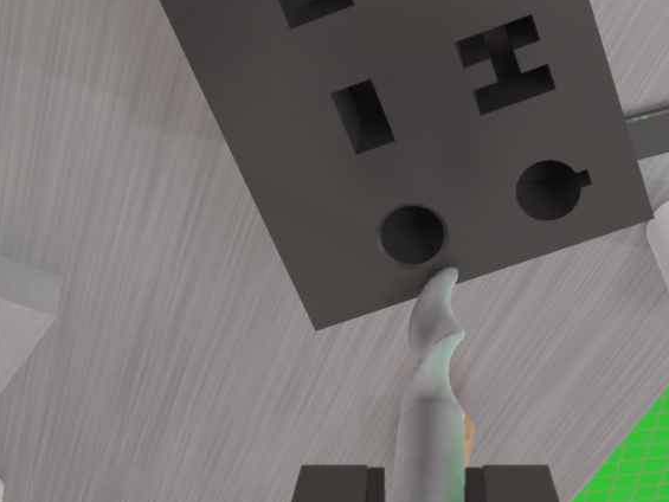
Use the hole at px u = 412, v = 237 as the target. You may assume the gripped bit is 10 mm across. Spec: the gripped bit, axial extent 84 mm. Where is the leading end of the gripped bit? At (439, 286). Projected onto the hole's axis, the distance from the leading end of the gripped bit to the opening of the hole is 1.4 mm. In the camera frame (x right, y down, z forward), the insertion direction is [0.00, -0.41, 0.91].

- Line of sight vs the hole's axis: 24°
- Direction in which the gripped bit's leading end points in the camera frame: [0.05, -0.42, 0.91]
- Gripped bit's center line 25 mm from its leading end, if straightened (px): (443, 353)
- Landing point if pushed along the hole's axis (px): (439, 282)
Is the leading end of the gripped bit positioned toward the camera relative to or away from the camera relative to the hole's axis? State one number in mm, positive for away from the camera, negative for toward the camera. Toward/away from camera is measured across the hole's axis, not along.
9.7
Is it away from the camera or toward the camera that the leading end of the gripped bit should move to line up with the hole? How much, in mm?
9.7 mm toward
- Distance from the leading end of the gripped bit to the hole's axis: 10.8 mm
